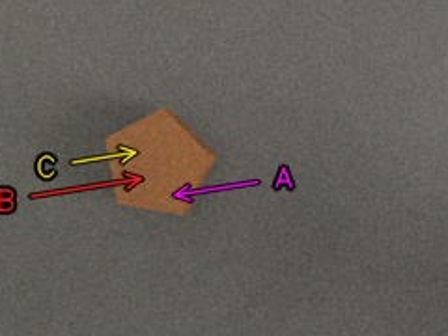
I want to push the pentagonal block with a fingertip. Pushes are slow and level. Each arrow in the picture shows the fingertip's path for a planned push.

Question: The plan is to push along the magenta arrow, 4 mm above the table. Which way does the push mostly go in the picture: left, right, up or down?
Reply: left

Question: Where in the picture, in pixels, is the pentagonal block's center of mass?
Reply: (159, 164)

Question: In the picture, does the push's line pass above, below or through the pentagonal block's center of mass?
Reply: Below it

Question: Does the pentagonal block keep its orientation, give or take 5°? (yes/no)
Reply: no
